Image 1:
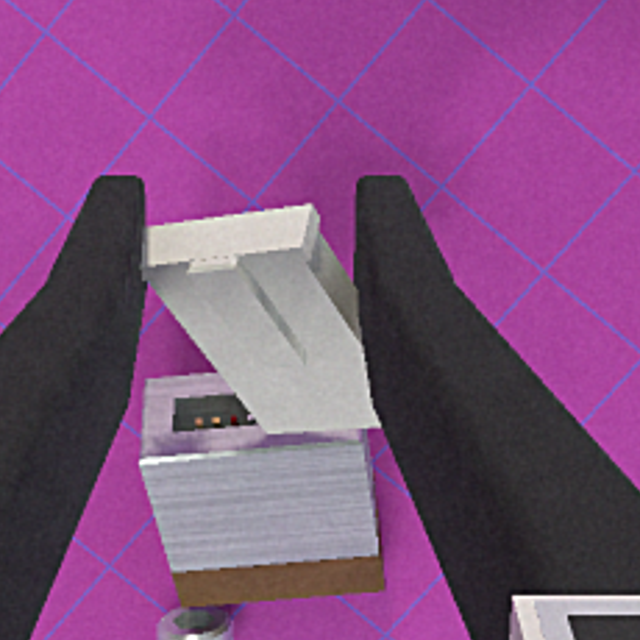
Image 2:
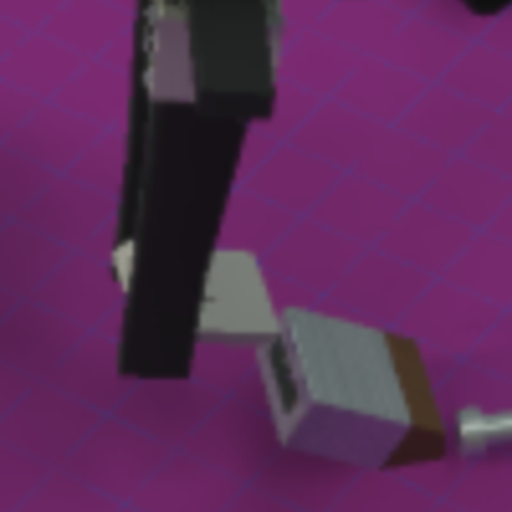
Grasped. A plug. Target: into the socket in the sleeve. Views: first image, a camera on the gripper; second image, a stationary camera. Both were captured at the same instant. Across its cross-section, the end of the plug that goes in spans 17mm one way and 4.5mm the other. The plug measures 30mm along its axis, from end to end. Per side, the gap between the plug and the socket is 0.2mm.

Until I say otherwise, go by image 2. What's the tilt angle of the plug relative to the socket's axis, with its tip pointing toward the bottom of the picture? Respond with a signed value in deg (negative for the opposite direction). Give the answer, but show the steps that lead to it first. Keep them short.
Tip at (260, 299)
10 mm back along its center line: (219, 296)
If it were straight, that would be at (213, 286)
The difference has a component of 8.5 px toward the bottom of the picture
At about 5.54 px/mm, that's 8.5 / 5.54 = 1.5 mm
Its tail end leans asin(1.5 / 10) = 9° that way, so its tip points toward the top of the picture
So: -9
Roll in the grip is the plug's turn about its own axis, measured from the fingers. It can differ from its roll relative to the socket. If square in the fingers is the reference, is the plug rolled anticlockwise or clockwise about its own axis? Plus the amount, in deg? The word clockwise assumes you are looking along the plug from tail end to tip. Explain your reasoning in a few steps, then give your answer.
Across its tip, its midline runs from (246, 258) to (274, 340)
Square in the fingers, that would run from (240, 265) to (280, 333)
So it's rolled about 14° clockwise
So: 14 deg clockwise
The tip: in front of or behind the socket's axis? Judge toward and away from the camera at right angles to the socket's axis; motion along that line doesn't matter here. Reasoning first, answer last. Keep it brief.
Image 2: tip at (260, 299), socket at (283, 375)
Image 1: tip at (344, 412), socket at (249, 408)
Let g be the gap along the axis, d the offset away from image 2's camera, and s the offset downward in image 2
s ≈ -12.3 mm
In image 2 it looks 7.5 mm out along the axis: 0.88 g + 0.47 d + 0.01 s = 7.5
In image 1 it looks 9.6 mm across the axis (right is positive): 0.88 d - 0.48 s = 9.6
Solving: g = 6.4 mm, d = 4.2 mm
So: behind
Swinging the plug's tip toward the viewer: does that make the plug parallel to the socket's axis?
yes
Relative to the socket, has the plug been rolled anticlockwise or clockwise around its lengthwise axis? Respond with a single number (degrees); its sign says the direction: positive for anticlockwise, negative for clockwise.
-14
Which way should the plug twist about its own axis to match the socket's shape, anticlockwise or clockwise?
anticlockwise
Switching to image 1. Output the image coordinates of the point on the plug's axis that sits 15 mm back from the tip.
(284, 330)
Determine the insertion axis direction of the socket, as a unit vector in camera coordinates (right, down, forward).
[0.14, 0.75, 0.65]
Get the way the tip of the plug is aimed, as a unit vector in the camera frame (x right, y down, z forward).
[0.43, 0.66, 0.62]
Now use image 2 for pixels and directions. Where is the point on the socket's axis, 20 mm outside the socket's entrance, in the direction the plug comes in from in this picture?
(188, 351)
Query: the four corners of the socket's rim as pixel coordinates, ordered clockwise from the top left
(280, 333), (299, 399), (286, 418), (267, 351)
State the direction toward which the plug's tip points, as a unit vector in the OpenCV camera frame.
[0.68, 0.11, 0.72]
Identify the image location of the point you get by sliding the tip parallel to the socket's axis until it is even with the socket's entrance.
(290, 307)
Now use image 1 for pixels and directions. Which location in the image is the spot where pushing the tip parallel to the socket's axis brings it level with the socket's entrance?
(349, 450)
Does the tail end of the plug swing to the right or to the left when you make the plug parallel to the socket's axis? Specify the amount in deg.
18 deg right
